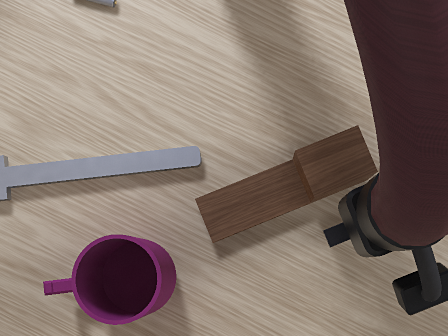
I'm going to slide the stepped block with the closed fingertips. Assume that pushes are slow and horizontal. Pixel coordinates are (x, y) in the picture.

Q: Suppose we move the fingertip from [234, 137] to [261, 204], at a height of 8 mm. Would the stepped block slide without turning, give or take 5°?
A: No
